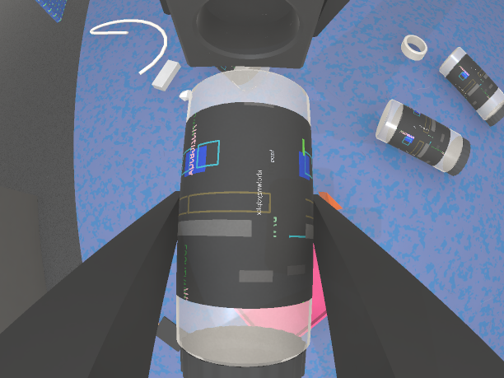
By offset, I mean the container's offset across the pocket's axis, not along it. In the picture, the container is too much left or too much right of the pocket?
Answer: Too much right
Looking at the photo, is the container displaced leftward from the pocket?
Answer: No
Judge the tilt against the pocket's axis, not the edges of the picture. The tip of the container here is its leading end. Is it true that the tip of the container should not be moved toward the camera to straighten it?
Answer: No
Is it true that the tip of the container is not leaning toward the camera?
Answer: Yes
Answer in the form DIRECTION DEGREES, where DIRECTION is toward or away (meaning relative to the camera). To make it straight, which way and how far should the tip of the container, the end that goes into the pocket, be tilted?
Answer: toward 2
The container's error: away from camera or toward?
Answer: Toward the camera.
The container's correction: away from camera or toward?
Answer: Away from the camera.
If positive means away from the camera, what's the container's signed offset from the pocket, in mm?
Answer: -2.7 mm
